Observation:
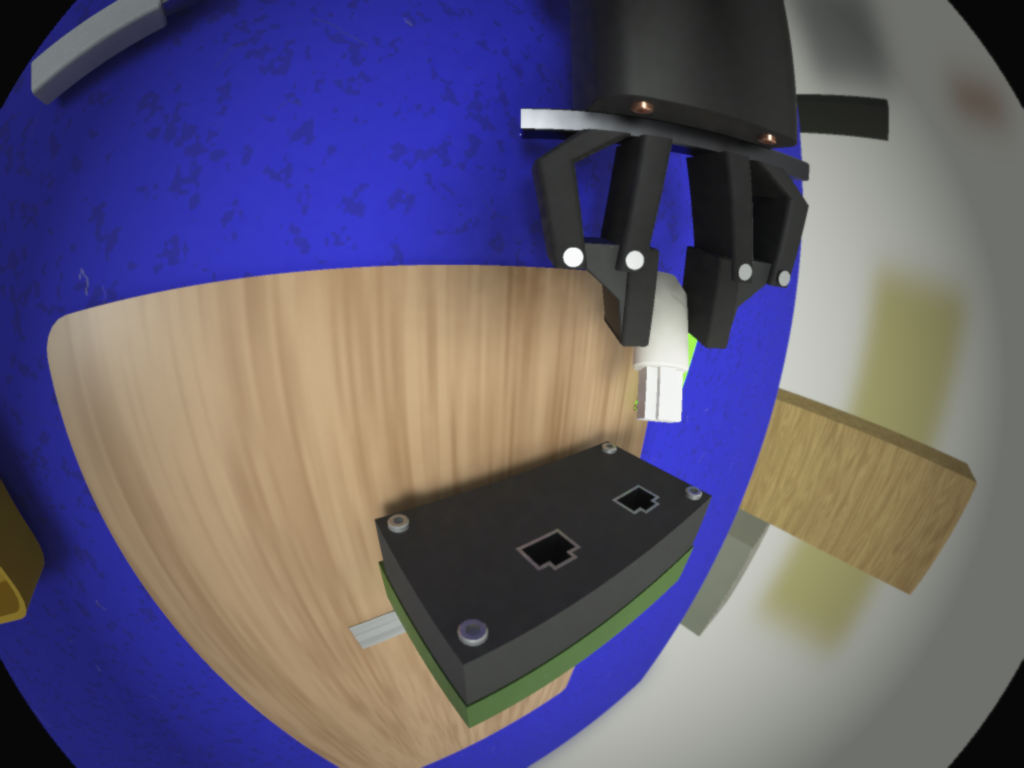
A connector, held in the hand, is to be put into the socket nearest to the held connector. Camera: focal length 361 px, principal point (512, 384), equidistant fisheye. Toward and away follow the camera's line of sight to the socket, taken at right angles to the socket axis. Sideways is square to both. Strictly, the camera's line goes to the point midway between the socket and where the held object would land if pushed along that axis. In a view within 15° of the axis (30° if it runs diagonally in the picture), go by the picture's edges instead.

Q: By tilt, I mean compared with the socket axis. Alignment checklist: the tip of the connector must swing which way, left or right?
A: left

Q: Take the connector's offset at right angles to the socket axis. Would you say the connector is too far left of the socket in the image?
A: No

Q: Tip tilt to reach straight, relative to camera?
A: 26° away from the camera.

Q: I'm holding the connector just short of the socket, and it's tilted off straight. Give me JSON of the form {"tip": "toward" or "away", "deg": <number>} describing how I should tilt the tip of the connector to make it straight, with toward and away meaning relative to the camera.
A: {"tip": "away", "deg": 26}

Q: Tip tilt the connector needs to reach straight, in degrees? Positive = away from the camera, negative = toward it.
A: +26°
